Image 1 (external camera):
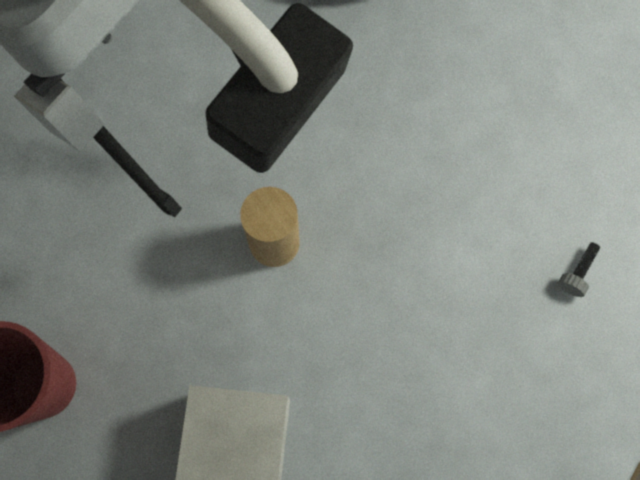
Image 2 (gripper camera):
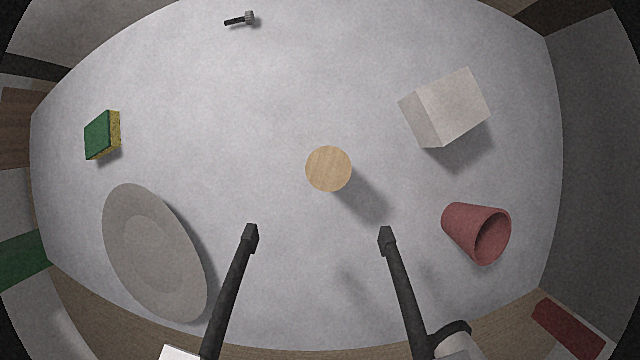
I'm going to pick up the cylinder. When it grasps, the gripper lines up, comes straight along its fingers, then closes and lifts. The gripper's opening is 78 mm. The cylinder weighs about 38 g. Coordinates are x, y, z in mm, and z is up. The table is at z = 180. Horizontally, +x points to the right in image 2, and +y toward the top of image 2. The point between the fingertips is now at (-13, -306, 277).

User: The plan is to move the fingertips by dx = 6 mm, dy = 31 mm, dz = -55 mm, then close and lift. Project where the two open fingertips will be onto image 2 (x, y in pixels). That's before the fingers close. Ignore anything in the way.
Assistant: (281, 175) and (370, 176)

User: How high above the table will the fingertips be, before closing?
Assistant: 42 mm

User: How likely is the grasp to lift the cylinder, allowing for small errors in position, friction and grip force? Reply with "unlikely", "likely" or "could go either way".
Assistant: likely

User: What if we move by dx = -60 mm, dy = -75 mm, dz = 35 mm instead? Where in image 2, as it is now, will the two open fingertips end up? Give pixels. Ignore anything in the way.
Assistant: (184, 332) and (285, 353)

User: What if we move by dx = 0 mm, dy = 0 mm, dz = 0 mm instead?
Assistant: (258, 231) and (378, 233)

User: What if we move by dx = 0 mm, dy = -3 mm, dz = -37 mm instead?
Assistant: (270, 218) and (366, 220)

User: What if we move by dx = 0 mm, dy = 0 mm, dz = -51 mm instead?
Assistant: (274, 210) and (363, 212)
